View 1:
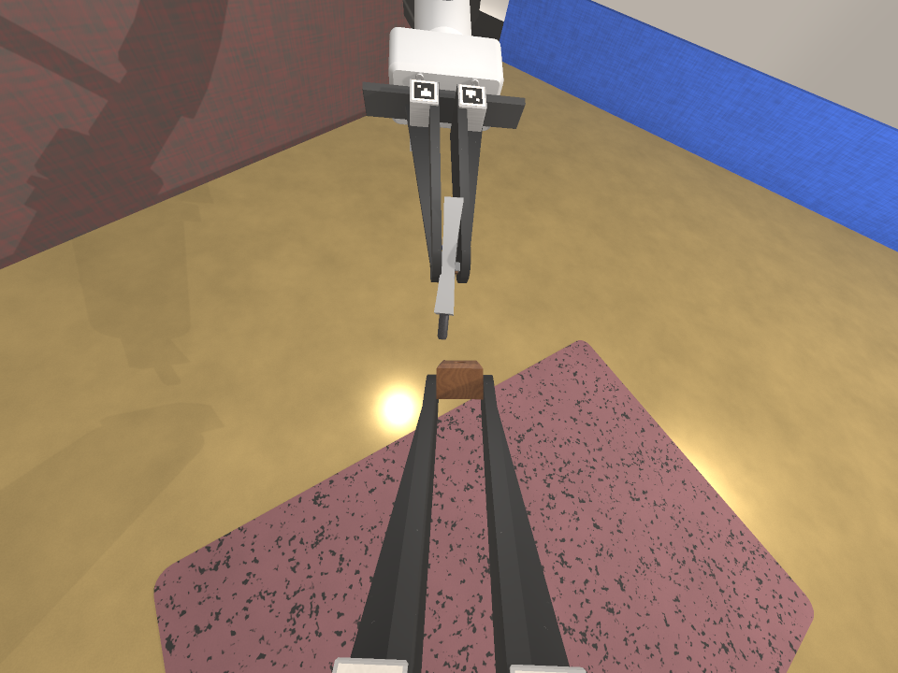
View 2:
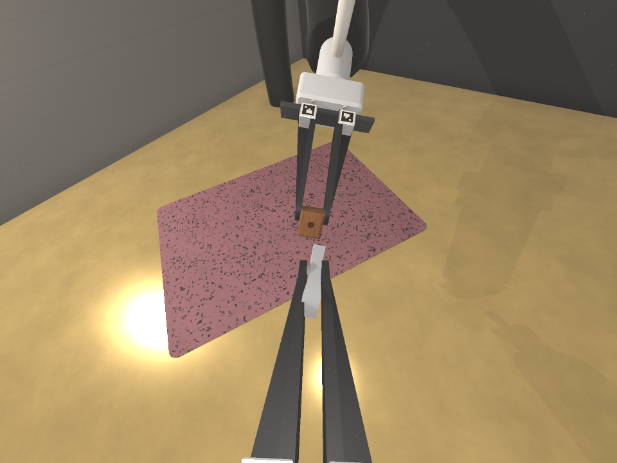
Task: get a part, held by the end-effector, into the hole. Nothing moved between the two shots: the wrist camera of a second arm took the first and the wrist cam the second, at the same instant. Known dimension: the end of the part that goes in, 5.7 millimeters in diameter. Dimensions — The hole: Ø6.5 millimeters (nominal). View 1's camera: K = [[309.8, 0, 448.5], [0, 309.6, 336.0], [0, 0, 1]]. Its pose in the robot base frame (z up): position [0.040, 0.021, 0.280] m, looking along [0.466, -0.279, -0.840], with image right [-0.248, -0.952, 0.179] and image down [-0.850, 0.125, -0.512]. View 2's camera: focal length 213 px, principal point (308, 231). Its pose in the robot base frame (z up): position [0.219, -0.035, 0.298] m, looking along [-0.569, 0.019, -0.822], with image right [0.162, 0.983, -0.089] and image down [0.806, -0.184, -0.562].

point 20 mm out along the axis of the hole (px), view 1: (459, 323)
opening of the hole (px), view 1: (459, 362)
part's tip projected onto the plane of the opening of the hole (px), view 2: (318, 240)
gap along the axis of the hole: 12 mm
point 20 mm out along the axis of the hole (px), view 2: (310, 234)
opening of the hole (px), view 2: (310, 225)

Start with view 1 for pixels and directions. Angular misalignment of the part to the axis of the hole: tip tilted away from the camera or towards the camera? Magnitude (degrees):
0°
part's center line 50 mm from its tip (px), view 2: (313, 278)
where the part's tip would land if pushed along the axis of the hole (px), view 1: (441, 359)
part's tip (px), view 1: (442, 339)
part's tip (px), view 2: (319, 245)

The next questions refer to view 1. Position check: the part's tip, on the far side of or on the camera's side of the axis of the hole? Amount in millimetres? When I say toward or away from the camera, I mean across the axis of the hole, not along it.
far side, 14 mm

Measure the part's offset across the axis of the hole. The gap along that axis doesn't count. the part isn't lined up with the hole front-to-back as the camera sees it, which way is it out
back, away from the camera
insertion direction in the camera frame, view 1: [0.00, 1.00, 0.00]

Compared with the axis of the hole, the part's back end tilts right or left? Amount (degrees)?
right, 5°
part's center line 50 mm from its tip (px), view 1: (449, 251)

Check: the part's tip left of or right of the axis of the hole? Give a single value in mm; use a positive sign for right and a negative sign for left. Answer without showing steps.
-10

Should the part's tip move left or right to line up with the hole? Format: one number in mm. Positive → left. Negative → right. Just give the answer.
-10

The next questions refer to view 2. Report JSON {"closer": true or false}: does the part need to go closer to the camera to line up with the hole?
{"closer": true}

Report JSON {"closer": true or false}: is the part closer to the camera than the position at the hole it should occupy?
{"closer": false}

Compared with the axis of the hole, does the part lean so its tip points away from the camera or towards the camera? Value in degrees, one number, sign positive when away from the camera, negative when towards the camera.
1

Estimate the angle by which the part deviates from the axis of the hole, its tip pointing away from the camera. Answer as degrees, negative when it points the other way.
1
